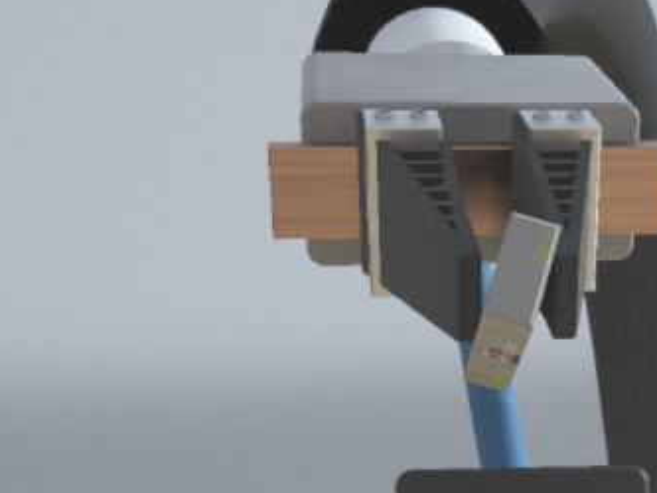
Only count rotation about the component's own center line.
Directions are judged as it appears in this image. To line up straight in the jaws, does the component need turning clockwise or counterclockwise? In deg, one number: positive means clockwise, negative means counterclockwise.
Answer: -18.9

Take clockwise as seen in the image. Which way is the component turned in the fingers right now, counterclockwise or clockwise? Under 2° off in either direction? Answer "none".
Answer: Clockwise

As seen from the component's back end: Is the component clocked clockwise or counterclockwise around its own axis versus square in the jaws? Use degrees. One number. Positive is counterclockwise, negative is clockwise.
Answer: 18.9

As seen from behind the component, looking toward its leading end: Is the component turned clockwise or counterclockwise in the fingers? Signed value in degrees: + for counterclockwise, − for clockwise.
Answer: 18.9
